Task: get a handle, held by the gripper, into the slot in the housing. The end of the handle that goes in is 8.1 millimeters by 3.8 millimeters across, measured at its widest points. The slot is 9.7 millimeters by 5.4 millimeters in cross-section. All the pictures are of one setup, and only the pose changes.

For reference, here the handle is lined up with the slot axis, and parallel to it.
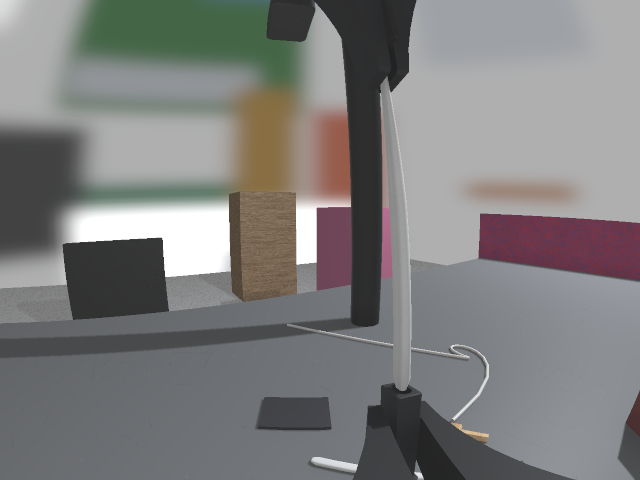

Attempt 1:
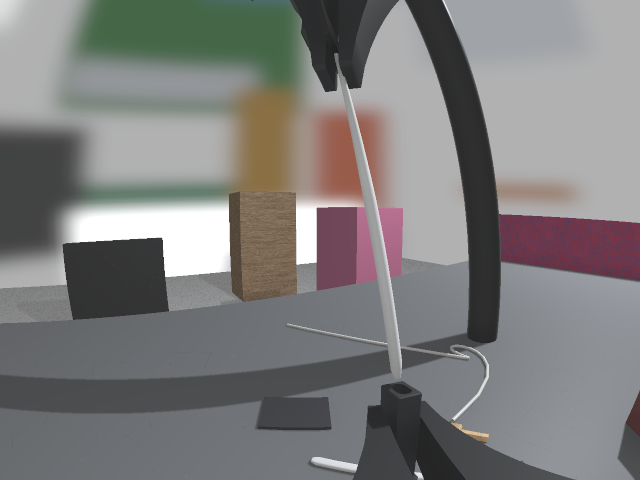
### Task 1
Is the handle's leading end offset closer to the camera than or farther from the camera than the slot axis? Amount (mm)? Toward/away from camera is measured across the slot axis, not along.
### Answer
Farther, 4.0 mm
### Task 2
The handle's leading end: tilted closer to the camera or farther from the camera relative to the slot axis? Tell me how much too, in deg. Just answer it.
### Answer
Farther, 4.1 degrees
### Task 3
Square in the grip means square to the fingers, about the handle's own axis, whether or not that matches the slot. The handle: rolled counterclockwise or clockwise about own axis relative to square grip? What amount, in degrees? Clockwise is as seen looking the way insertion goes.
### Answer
Counterclockwise, 0.6 degrees
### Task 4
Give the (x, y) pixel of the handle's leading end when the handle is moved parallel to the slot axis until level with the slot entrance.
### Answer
[397, 384]

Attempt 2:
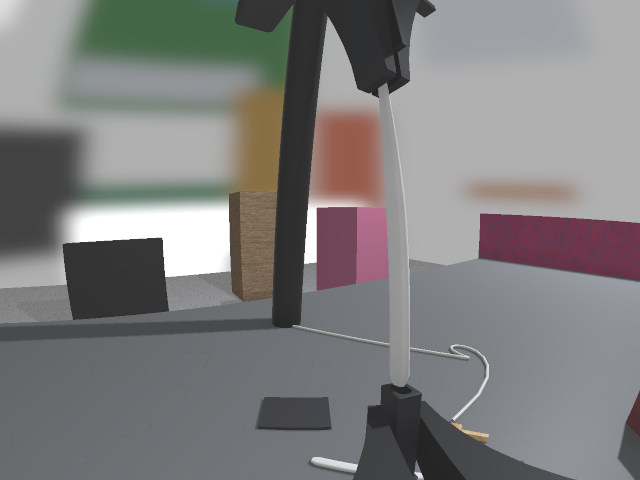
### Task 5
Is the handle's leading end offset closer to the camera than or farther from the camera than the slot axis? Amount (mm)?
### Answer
Farther, 2.8 mm
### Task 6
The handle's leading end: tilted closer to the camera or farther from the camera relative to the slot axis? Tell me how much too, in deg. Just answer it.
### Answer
0.0 degrees
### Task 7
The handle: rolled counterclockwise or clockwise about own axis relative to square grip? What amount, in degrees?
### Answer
Clockwise, 1.1 degrees
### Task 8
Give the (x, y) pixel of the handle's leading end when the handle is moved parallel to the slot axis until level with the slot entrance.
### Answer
[398, 385]

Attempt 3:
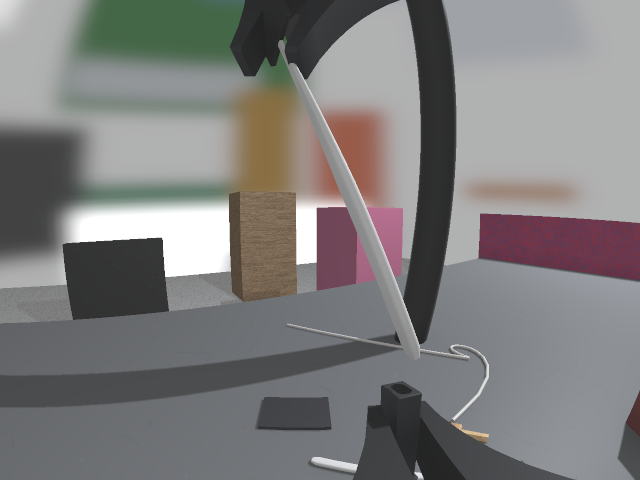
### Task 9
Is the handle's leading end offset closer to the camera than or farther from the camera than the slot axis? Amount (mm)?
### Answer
Farther, 4.1 mm
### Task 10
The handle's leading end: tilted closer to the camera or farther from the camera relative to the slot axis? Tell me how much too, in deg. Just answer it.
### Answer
Farther, 12.0 degrees
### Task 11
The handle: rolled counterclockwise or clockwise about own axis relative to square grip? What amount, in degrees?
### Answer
Counterclockwise, 30.2 degrees
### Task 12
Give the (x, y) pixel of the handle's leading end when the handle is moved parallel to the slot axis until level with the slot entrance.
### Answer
[413, 384]
